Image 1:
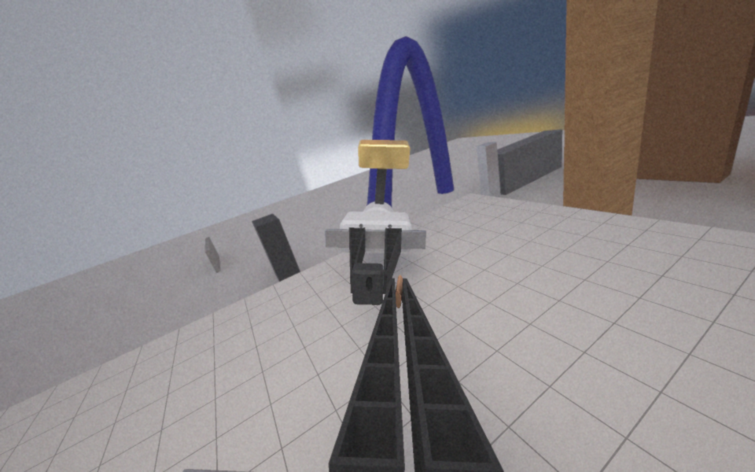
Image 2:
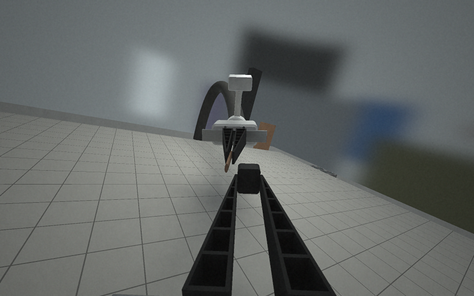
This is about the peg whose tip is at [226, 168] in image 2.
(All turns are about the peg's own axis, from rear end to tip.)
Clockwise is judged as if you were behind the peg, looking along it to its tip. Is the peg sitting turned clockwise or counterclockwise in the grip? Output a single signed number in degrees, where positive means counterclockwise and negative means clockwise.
6
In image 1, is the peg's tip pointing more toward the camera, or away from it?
away
